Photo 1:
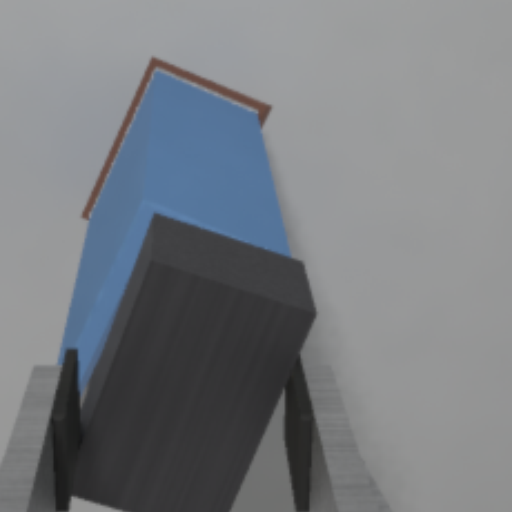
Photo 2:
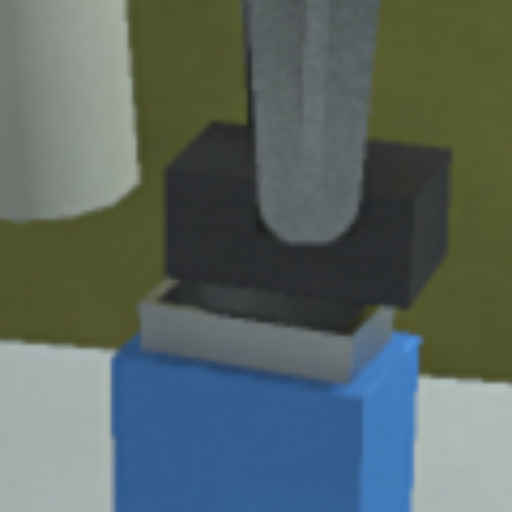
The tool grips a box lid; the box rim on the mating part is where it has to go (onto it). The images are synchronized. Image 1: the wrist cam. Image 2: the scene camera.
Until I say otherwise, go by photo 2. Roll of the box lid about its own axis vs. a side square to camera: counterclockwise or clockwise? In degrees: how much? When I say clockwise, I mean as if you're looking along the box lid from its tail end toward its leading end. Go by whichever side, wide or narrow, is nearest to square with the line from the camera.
clockwise, 16°
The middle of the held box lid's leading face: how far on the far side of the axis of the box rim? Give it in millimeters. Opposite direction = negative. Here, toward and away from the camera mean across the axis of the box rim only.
-3
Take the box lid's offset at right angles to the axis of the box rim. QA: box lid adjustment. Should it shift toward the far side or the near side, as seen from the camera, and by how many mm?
Far side, 3 mm
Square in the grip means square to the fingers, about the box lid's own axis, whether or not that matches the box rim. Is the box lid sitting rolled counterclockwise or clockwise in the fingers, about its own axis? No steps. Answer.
clockwise
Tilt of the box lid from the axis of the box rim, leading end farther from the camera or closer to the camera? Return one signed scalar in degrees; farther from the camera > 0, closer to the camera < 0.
0
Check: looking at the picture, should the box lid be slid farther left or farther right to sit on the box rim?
Farther left
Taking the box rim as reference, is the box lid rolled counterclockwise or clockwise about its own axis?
counterclockwise
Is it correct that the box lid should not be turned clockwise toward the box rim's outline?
No
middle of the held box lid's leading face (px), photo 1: [185, 345]
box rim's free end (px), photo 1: [166, 358]
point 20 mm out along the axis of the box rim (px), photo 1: [164, 423]
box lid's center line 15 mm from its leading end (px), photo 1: [185, 394]
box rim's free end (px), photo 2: [268, 297]
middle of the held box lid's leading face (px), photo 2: [307, 267]
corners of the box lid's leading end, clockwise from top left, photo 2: [211, 226], [446, 256], [409, 310], [163, 278]
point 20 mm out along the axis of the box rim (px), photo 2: [270, 181]
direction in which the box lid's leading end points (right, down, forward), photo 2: [-0.03, 0.88, 0.47]
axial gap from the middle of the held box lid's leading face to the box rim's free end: 7 mm
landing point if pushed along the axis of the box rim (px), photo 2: [306, 304]
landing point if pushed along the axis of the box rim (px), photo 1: [185, 326]
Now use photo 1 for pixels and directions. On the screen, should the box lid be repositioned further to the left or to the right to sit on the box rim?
It should be repositioned further to the left.
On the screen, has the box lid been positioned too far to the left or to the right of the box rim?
It has been positioned too far to the right.
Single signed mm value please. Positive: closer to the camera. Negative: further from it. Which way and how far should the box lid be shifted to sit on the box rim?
-6
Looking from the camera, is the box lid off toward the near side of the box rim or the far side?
Near side
